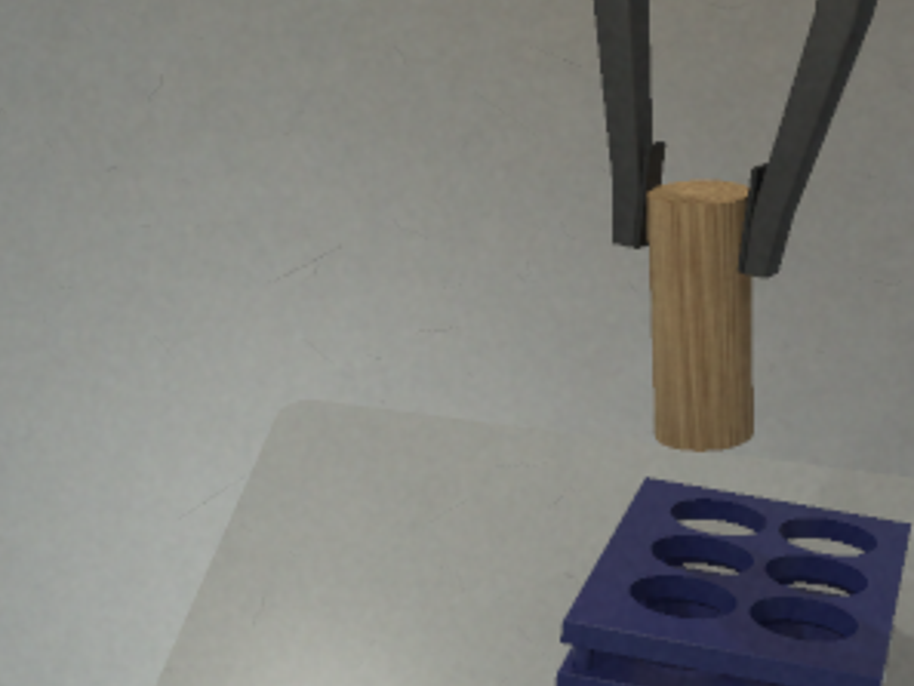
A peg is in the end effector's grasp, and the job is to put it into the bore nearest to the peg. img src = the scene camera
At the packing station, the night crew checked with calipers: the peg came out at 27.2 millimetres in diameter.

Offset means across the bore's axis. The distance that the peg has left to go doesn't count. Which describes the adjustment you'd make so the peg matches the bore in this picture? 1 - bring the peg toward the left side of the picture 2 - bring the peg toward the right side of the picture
2

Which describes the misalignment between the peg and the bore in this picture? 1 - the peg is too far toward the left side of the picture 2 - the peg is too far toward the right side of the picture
1

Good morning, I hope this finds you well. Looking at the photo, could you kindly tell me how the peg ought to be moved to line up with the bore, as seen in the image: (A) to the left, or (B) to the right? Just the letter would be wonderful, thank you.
B

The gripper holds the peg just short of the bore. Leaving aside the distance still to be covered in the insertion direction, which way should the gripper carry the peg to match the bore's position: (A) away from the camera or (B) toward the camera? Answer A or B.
B

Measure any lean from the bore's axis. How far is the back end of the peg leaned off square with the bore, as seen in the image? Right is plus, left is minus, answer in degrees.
-9°

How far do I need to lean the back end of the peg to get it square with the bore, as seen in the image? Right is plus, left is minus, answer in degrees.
9°
